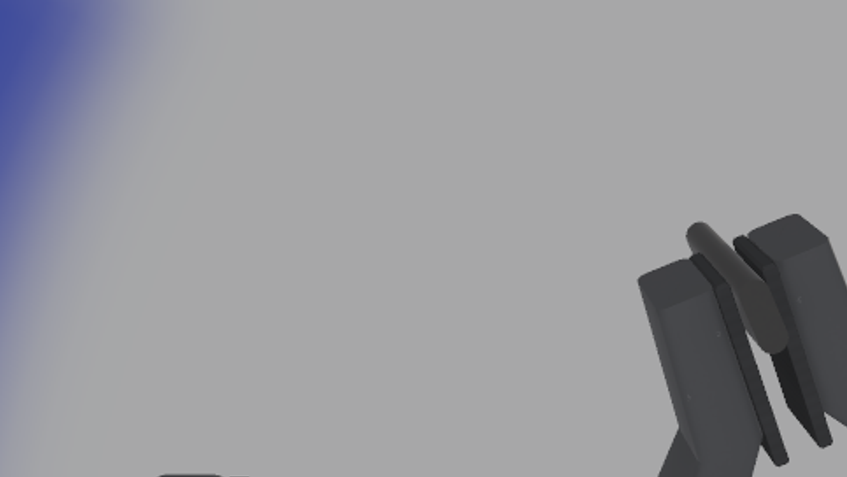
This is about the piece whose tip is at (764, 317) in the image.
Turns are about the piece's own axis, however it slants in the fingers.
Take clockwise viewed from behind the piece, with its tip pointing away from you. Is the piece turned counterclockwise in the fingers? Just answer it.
No

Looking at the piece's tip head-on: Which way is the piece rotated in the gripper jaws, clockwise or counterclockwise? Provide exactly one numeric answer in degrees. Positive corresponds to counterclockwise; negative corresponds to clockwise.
4

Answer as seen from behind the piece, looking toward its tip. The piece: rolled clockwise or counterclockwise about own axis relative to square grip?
Clockwise
